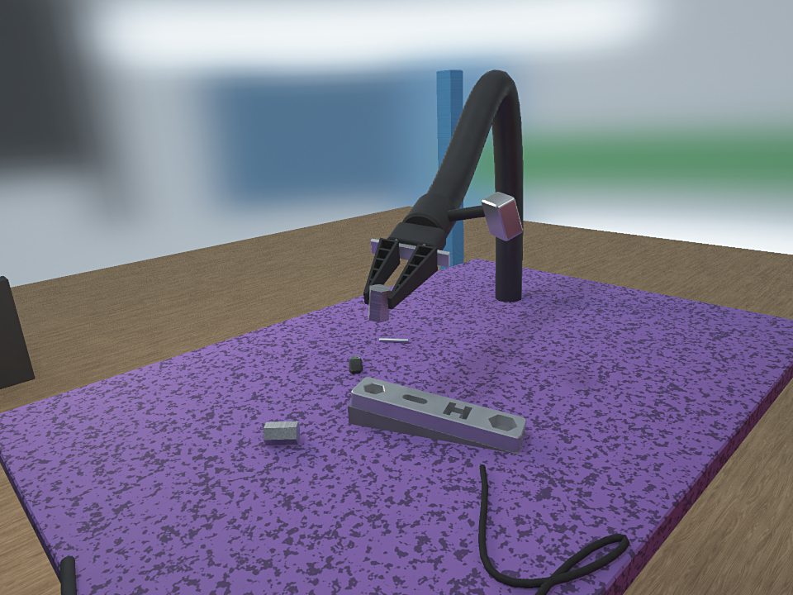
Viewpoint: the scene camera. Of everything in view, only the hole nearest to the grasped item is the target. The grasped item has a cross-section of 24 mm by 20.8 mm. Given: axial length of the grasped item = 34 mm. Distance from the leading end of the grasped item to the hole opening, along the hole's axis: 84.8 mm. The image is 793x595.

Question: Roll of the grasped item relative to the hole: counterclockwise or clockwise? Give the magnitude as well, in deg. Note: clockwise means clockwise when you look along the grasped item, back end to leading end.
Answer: 0°
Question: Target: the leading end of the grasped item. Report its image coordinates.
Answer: (378, 318)
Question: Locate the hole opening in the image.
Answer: (374, 388)
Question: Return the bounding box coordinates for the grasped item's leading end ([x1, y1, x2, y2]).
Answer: [368, 314, 388, 322]
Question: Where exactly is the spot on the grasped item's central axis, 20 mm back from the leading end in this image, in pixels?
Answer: (379, 300)
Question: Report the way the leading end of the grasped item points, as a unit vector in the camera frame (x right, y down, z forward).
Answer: [-0.07, 0.93, 0.36]
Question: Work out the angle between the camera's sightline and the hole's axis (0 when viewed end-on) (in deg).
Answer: 60
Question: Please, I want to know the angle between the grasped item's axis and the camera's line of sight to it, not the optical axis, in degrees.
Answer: 67
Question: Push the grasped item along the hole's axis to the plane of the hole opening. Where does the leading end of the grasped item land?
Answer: (374, 388)
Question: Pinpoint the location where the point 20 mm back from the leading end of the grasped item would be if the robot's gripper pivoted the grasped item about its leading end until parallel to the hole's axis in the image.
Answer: (379, 300)
